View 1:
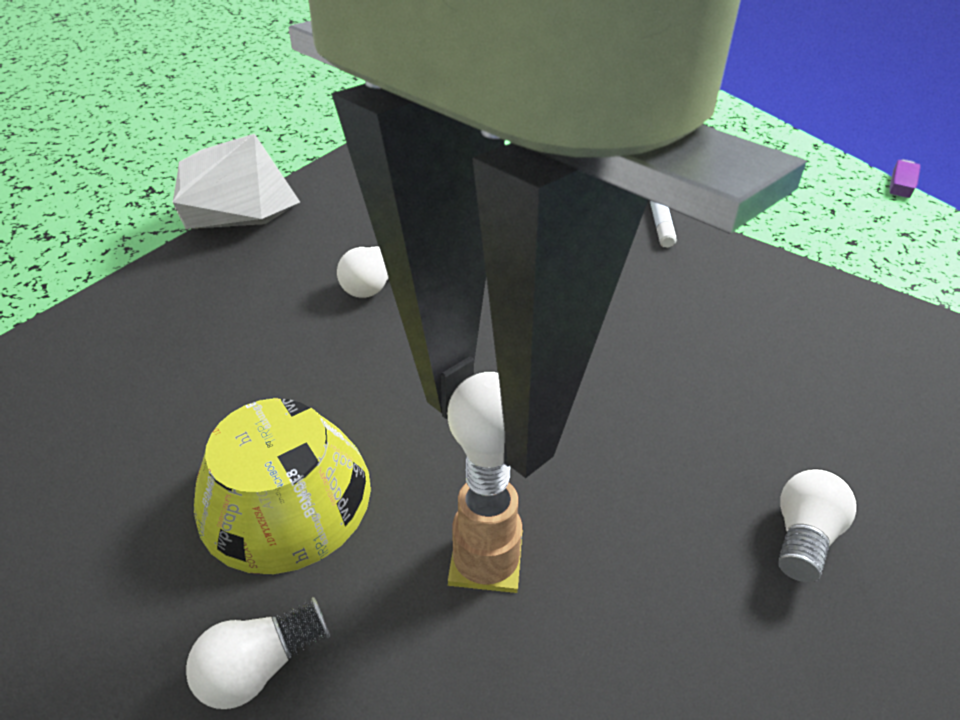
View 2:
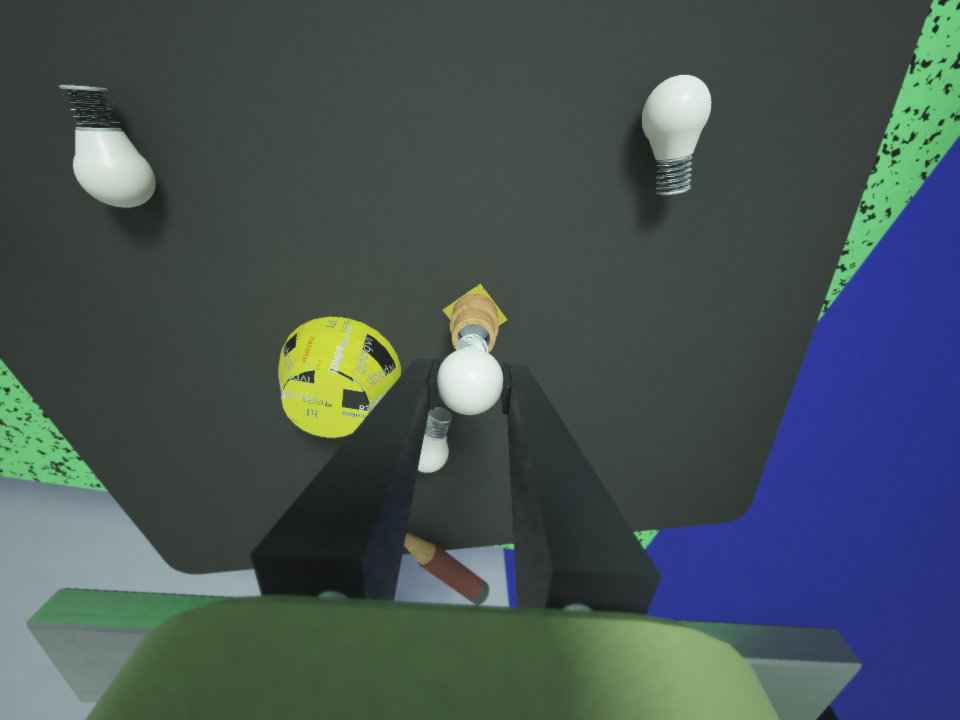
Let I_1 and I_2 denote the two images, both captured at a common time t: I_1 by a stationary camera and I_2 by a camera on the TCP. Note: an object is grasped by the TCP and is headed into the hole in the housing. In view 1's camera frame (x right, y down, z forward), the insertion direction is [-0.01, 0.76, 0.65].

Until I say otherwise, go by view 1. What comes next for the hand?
It's lined up and straight, so guide it straight in.
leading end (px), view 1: (487, 479)
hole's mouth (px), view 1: (488, 498)
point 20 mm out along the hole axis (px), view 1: (489, 457)
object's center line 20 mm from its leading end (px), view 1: (488, 436)
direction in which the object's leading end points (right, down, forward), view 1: [-0.02, 0.76, 0.65]
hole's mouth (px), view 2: (473, 339)
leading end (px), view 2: (472, 348)
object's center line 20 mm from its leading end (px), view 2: (470, 369)
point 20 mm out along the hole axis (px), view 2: (472, 358)
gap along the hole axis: 9.1 mm
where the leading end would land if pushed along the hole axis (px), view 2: (472, 339)
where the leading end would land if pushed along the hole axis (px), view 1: (486, 497)
